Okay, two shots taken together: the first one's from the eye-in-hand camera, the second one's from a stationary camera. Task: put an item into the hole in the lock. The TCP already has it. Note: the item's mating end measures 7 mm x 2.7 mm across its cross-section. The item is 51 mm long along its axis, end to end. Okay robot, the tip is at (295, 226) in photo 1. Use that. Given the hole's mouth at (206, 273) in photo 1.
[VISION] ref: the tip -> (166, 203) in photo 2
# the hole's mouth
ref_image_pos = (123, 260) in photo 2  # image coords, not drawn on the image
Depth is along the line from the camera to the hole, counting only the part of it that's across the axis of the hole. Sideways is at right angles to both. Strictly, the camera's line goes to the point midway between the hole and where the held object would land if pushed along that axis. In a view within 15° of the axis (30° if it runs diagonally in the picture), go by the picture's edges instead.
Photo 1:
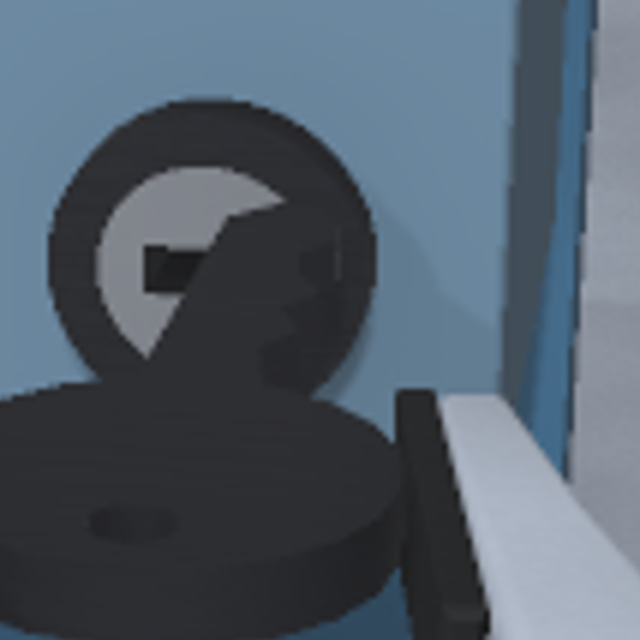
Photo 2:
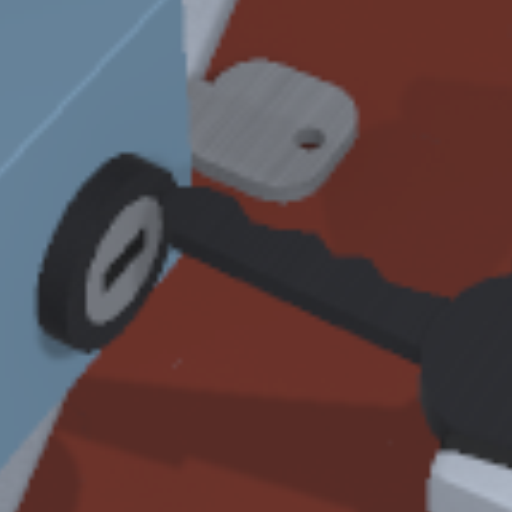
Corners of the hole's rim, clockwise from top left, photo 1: (144, 245), (268, 252), (268, 301), (145, 293)
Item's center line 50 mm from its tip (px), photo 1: (114, 600)
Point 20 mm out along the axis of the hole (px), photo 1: (138, 396)
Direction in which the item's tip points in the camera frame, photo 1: [0.19, -0.37, 0.91]
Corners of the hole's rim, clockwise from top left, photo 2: (144, 224), (145, 245), (103, 295), (101, 274)
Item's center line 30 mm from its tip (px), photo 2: (442, 332)
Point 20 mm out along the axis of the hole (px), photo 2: (302, 346)
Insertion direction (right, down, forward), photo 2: [-0.83, -0.33, 0.45]
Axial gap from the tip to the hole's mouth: 1.4 mm
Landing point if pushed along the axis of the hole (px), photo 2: (153, 197)
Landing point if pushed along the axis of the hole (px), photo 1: (299, 218)
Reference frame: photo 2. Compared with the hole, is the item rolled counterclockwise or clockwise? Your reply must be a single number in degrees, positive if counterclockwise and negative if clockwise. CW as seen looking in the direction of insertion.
0
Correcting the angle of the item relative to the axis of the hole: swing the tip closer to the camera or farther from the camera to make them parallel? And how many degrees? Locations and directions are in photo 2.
0°
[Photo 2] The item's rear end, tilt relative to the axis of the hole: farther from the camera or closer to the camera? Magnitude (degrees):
0°
